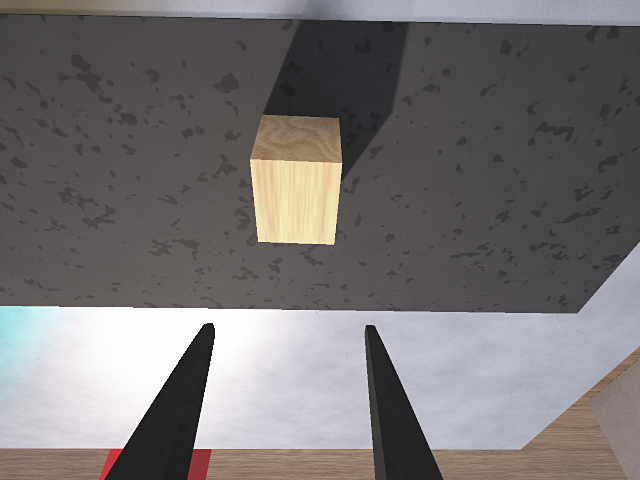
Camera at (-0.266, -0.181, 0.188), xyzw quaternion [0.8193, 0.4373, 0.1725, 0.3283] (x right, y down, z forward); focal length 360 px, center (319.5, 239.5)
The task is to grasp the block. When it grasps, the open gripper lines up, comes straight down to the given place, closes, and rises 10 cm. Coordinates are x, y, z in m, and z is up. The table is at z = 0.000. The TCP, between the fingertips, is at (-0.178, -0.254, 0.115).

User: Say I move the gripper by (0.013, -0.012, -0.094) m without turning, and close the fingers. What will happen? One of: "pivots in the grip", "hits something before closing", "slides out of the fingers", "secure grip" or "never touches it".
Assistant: secure grip

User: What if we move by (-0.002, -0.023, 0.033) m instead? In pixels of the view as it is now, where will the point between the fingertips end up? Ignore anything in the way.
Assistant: (223, 436)

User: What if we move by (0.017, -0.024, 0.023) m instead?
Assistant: (261, 421)
